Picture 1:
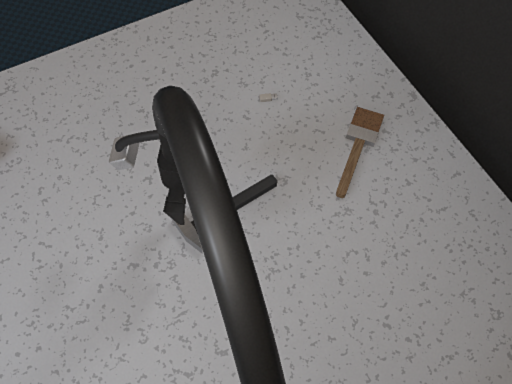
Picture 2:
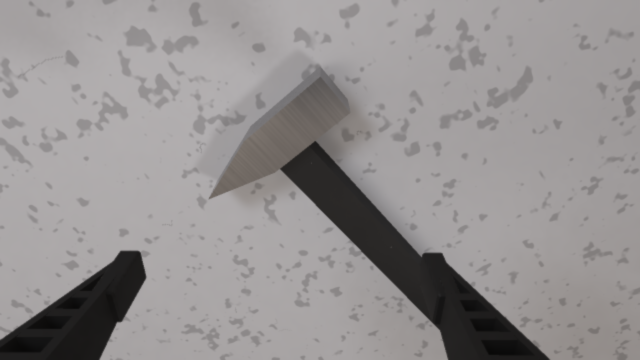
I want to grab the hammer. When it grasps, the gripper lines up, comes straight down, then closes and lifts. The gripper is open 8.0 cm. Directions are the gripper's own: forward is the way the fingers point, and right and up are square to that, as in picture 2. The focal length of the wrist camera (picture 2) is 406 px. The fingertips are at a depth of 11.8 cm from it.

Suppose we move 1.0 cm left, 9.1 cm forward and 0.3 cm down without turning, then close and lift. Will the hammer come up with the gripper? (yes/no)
yes
